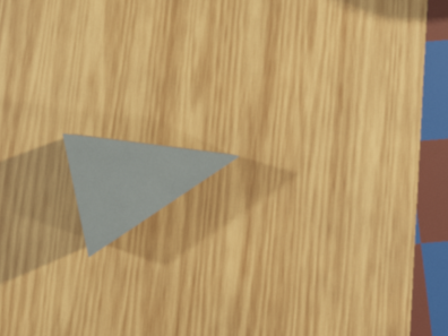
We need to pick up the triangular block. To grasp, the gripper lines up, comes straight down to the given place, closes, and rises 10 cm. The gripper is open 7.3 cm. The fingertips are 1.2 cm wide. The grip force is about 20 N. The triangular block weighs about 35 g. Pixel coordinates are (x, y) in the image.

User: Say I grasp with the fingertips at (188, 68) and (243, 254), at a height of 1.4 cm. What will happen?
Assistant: It's held firmly, and lifts cleanly.
